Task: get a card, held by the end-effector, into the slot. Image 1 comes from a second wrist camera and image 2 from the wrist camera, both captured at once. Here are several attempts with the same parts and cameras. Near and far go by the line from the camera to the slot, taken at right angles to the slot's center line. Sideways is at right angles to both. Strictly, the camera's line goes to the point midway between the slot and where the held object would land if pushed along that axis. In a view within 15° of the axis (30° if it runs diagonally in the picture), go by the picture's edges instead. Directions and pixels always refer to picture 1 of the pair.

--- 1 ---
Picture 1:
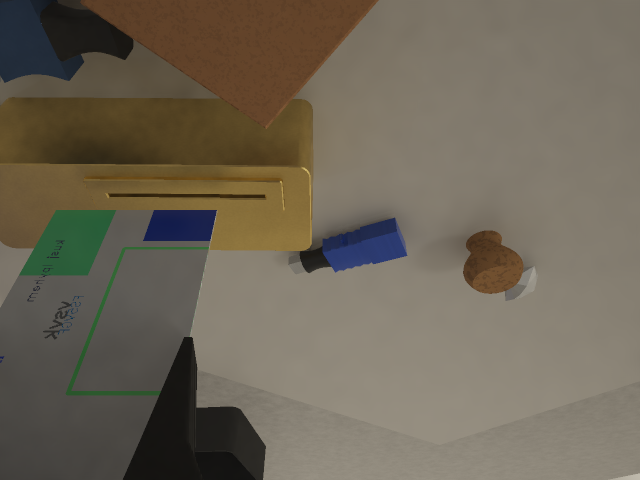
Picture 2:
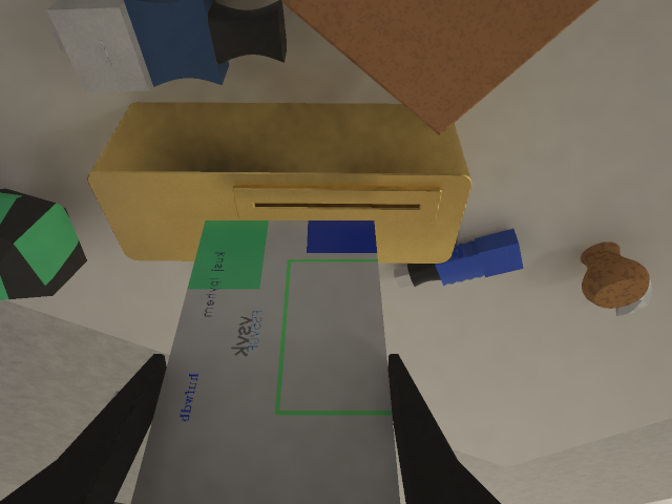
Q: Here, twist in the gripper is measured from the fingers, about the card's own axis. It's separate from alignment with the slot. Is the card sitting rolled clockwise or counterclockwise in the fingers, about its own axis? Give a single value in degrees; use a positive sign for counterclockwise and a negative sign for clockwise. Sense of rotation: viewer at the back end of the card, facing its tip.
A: 0
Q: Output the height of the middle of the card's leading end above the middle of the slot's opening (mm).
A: 7

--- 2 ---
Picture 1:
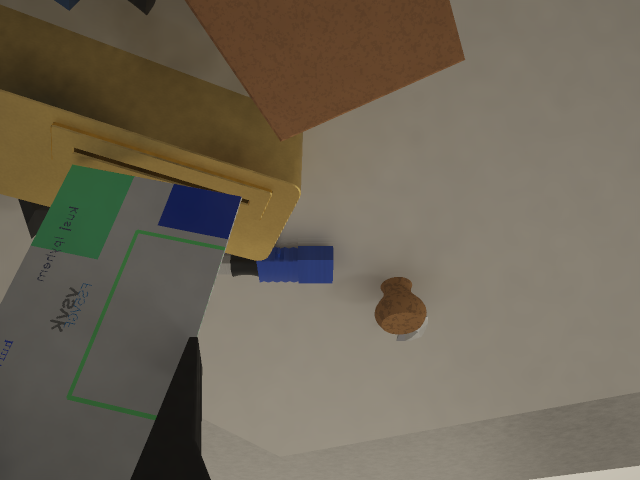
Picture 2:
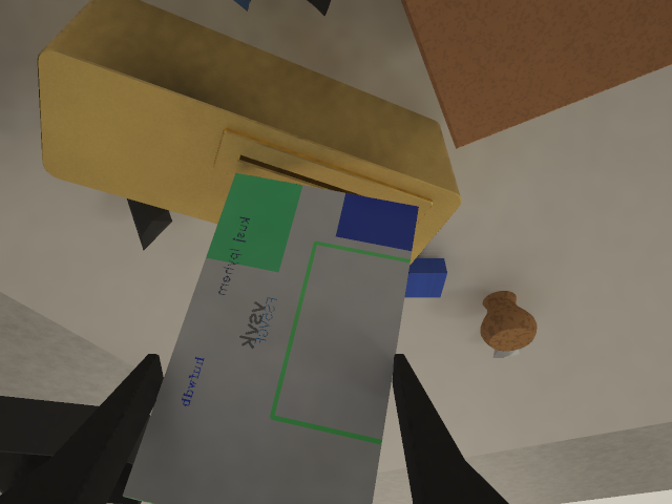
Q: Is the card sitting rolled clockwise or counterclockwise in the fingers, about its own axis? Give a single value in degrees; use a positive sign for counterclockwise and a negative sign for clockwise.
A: 0
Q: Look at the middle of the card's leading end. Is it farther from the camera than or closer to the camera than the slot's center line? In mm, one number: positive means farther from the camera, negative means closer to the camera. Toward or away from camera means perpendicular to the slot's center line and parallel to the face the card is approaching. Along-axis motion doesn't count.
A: -4
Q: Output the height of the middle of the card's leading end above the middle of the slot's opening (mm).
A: 6

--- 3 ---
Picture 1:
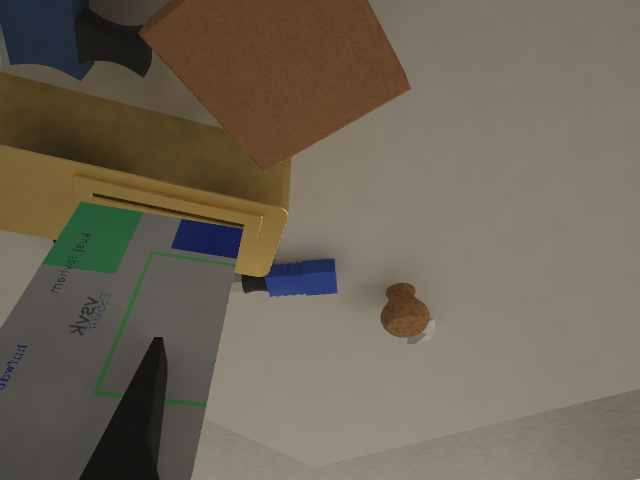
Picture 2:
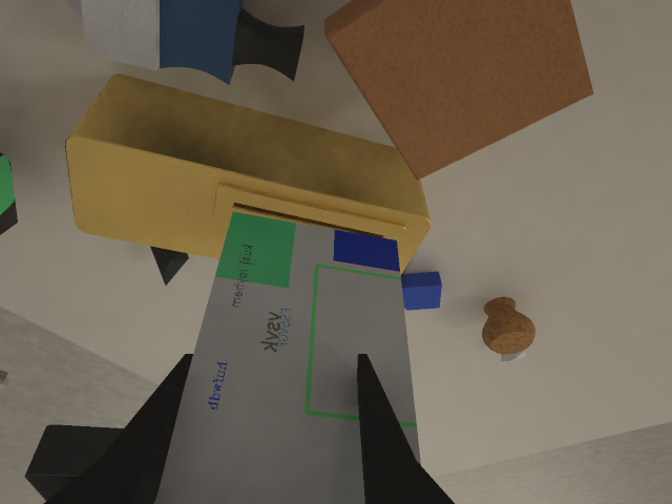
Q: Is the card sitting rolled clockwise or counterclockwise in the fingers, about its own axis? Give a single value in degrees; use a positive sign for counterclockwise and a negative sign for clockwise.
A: -12
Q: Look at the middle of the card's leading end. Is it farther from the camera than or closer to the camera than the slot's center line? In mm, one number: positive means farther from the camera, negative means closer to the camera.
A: -8
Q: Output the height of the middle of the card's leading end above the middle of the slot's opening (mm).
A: 11
